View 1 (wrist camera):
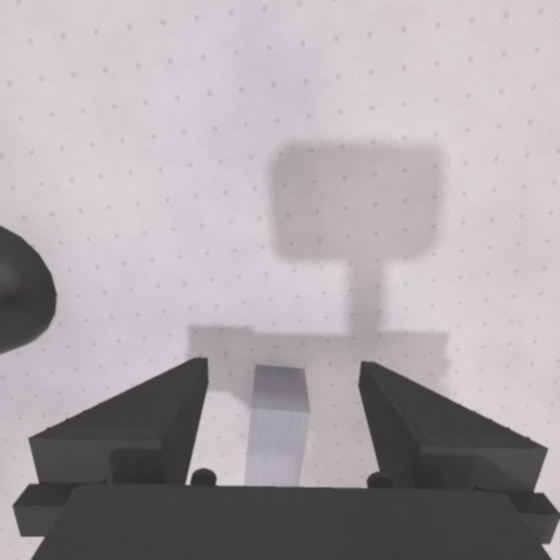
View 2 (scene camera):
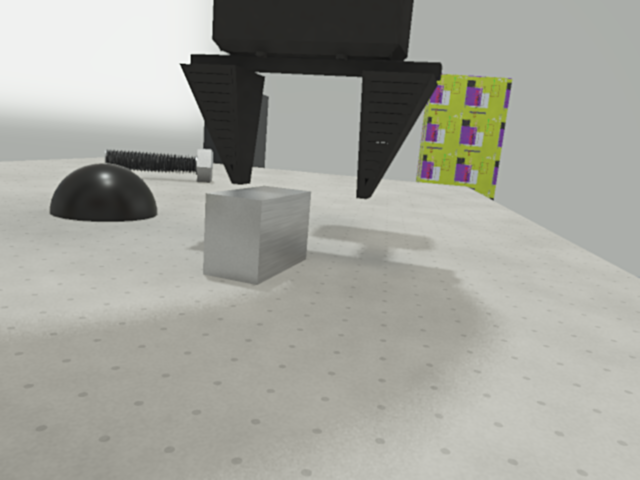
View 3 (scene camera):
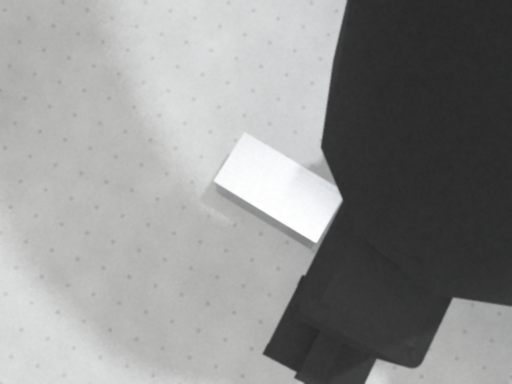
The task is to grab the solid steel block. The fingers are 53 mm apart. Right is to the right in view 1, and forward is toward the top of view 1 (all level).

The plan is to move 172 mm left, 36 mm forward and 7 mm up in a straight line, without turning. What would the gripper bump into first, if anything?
Nothing
